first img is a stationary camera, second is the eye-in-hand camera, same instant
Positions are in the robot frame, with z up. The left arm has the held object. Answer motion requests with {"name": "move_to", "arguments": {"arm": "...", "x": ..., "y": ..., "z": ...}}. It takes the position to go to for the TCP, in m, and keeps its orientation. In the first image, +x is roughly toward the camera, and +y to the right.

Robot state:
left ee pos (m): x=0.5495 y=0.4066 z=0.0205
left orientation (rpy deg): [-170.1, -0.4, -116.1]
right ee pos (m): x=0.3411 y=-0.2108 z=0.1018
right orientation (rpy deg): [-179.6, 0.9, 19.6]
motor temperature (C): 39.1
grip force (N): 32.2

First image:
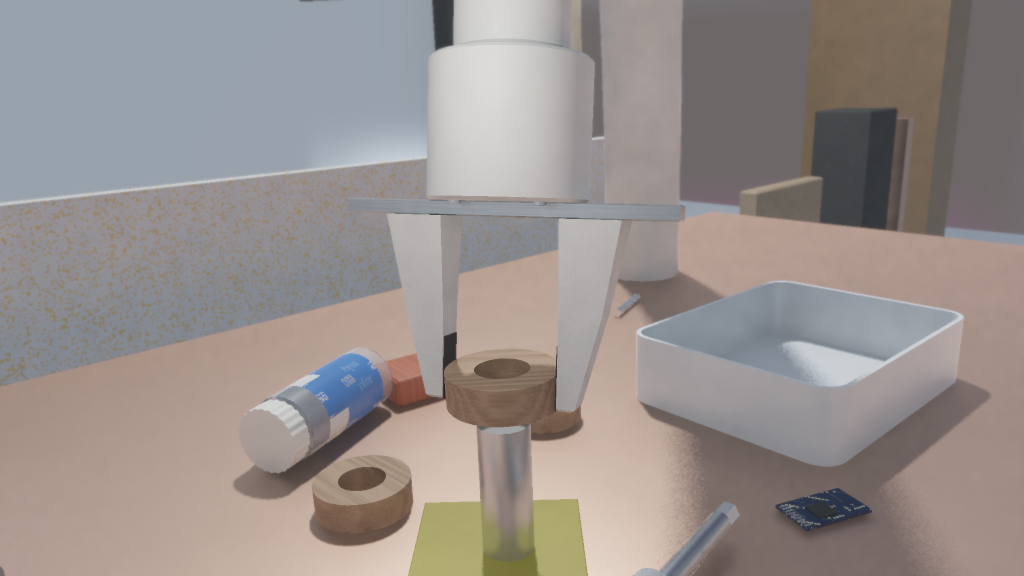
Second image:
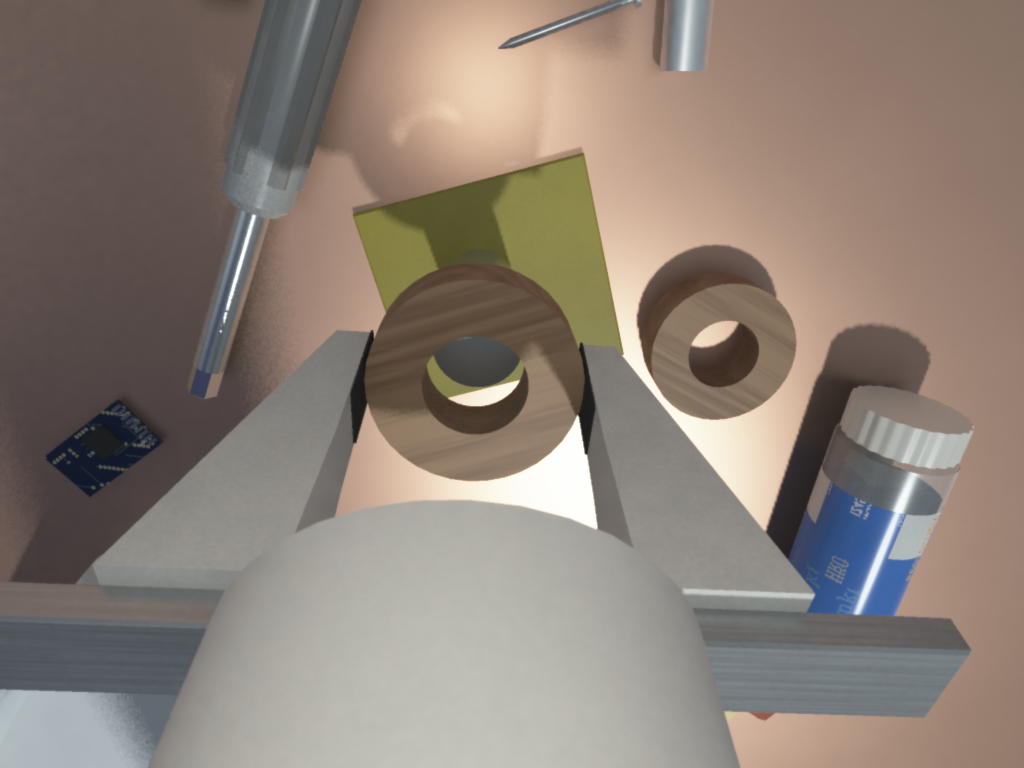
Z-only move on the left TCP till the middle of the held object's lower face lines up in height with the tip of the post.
{"name": "move_to", "arguments": {"arm": "left", "x": 0.5495, "y": 0.4066, "z": 0.0123}}

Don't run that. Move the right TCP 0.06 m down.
{"name": "move_to", "arguments": {"arm": "right", "x": 0.3411, "y": -0.2108, "z": 0.0418}}
